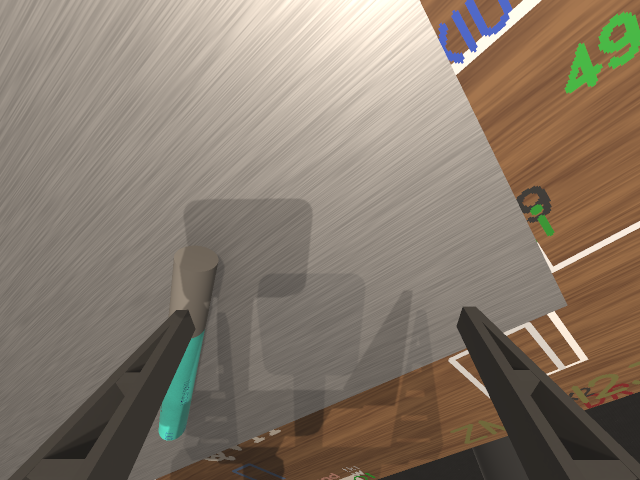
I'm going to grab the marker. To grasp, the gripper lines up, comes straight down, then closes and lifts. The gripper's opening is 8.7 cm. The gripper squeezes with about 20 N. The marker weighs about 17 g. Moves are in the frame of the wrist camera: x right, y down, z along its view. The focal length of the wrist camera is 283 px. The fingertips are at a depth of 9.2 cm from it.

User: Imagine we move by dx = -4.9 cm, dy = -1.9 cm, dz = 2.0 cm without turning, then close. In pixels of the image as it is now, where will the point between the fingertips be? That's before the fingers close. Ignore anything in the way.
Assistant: [201, 256]

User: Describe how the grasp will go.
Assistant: It's held firmly, and lifts cleanly.
